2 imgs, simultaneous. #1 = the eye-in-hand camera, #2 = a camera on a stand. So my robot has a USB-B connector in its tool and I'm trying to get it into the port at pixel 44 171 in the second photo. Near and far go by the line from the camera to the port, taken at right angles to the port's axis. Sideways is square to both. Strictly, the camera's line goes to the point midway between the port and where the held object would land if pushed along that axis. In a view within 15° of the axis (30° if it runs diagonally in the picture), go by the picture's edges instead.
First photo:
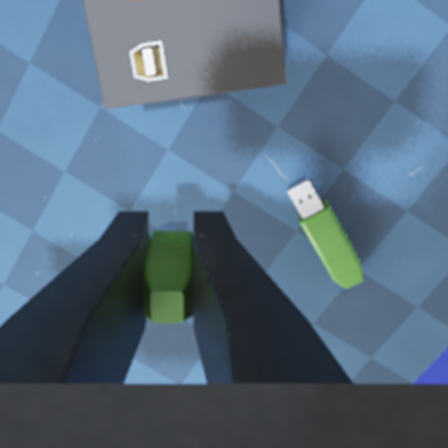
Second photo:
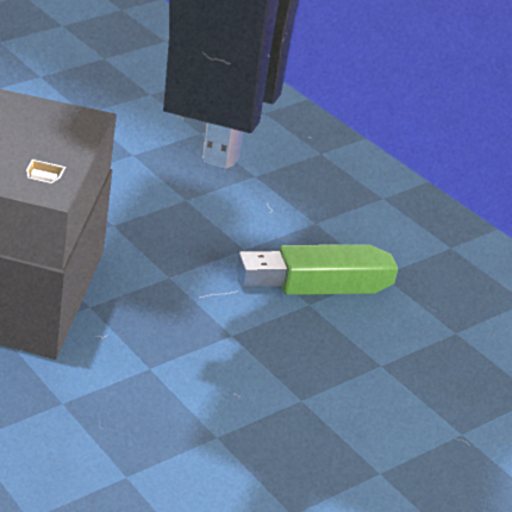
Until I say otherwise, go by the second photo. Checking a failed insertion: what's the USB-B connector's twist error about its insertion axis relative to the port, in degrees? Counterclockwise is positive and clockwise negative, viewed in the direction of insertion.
-8.4°
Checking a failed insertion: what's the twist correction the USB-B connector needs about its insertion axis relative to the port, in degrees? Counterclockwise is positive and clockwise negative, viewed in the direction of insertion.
8.4°
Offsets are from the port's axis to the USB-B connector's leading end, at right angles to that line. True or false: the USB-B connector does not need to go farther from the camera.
False
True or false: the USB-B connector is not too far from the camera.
True
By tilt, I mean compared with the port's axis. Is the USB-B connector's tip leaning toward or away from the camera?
It's leaning toward the camera.
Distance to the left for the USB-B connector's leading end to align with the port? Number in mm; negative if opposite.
+43
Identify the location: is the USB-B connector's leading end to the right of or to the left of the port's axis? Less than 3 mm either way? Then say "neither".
right
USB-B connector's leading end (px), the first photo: (173, 235)
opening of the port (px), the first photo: (148, 62)
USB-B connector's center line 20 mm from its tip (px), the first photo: (171, 263)
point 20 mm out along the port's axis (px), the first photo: (134, 71)
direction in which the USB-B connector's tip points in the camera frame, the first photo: [0.00, -0.36, 0.93]
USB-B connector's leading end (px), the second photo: (218, 160)
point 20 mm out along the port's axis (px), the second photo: (49, 107)
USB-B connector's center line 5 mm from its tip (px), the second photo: (221, 142)
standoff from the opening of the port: 14 mm
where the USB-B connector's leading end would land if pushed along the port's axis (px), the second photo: (211, 206)
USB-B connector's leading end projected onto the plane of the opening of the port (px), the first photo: (179, 217)
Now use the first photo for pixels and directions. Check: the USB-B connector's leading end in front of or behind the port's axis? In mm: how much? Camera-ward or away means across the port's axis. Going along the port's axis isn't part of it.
33 mm behind
